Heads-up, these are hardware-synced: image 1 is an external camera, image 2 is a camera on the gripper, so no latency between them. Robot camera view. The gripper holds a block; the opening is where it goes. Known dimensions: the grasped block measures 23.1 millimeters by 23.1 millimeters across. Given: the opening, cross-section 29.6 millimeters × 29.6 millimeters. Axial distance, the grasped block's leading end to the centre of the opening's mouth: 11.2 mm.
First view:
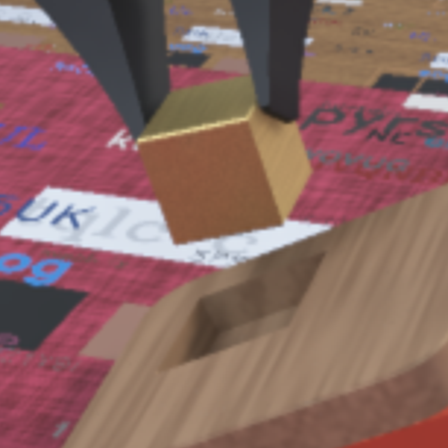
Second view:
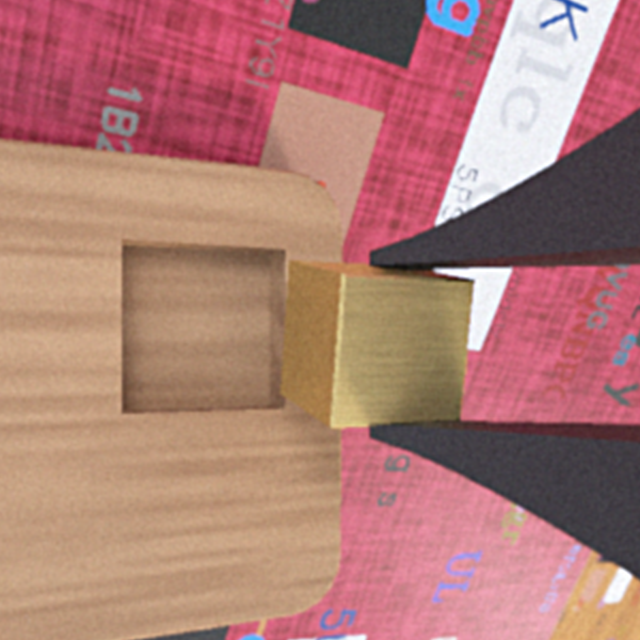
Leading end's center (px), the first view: [244, 209]
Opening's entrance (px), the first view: [242, 311]
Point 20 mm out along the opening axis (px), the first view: [191, 222]
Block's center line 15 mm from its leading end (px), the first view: [219, 139]
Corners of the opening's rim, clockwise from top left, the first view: [199, 298], [327, 250], [288, 326], [154, 374]
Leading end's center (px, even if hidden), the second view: [344, 328]
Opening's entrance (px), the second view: [207, 327]
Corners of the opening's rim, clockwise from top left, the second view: [121, 238], [285, 249], [285, 408], [121, 414]
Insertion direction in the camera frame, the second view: [-0.45, -0.02, 0.89]
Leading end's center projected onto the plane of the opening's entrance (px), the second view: [319, 329]
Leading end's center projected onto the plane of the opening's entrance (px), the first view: [271, 258]

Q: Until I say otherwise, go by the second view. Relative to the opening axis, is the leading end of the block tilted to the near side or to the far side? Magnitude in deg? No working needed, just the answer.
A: 1 degree to the far side

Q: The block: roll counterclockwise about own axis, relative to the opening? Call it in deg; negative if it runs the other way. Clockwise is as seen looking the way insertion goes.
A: 0

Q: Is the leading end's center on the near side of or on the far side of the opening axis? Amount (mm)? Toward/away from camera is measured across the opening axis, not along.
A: 21.7 mm to the far side

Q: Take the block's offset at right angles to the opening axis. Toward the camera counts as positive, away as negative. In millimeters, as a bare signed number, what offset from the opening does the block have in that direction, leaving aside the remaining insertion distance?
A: -21.7

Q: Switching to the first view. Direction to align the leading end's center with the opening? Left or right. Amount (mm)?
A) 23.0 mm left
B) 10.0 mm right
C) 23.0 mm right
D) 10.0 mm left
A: D

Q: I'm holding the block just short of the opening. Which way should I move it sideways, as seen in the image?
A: Left.

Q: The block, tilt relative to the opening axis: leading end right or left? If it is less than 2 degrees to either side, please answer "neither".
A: Left
